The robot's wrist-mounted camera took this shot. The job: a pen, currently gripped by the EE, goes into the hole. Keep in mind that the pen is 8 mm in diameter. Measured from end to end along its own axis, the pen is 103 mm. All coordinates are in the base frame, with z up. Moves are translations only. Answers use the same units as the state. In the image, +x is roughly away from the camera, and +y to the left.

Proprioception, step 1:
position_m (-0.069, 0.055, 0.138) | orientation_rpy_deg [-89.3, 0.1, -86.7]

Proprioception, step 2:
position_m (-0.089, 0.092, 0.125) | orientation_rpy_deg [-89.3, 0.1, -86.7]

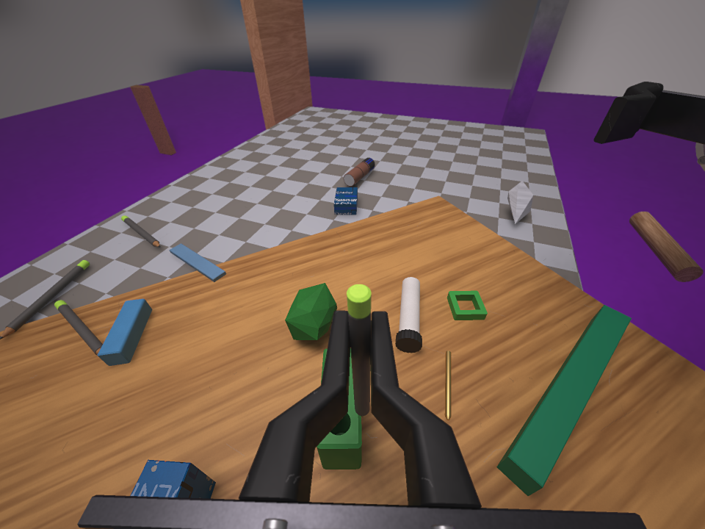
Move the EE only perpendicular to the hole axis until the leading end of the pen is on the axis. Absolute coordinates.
(-0.090, 0.106, 0.125)

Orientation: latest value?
[-89.3, 0.1, -86.7]
